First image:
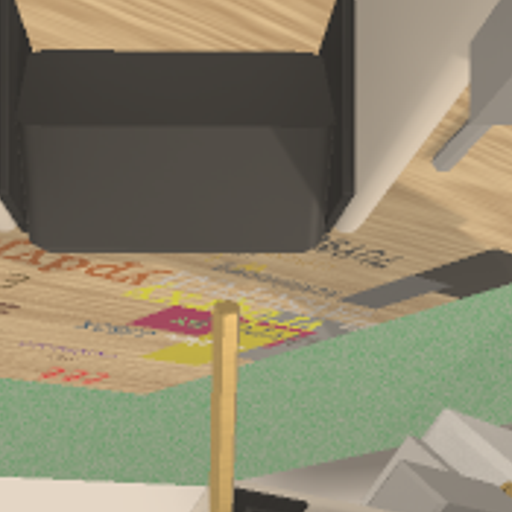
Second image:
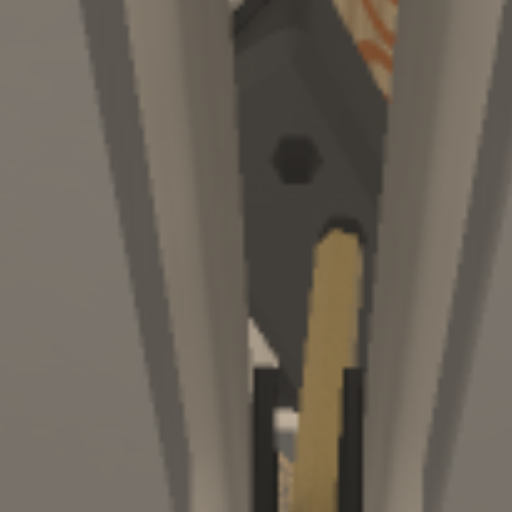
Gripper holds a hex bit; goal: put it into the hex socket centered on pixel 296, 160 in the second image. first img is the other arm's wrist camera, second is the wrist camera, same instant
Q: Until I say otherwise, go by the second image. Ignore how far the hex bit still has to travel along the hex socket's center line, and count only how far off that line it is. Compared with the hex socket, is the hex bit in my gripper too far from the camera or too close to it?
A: It's too close to the camera.

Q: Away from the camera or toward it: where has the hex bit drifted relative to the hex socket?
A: Toward it

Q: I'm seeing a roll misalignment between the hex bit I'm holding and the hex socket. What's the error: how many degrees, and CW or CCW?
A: 16° CW

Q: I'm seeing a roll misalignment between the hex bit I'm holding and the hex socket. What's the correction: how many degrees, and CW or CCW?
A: 16° CCW

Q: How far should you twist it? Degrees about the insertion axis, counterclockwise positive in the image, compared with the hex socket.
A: +16

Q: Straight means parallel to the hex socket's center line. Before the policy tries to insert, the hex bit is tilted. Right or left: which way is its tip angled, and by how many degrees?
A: Right, 3 degrees

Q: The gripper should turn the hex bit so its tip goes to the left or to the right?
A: So the tip goes to the left.

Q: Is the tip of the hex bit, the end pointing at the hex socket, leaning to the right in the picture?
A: Yes

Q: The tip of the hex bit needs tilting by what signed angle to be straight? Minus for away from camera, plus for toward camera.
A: -2°

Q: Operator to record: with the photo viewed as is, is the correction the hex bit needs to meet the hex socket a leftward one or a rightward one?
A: Leftward
